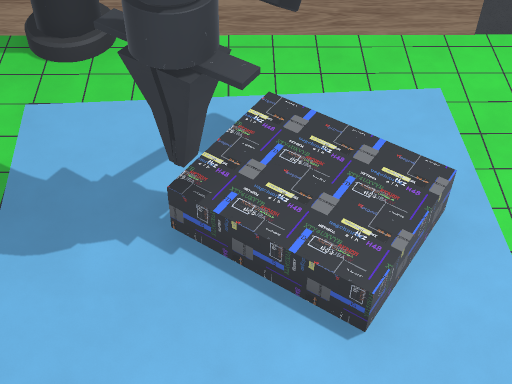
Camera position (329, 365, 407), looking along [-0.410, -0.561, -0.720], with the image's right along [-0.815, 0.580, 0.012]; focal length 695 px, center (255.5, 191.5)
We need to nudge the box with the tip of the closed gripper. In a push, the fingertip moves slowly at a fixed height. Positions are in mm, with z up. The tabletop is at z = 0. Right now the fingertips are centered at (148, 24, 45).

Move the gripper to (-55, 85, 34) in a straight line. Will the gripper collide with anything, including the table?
Yes.
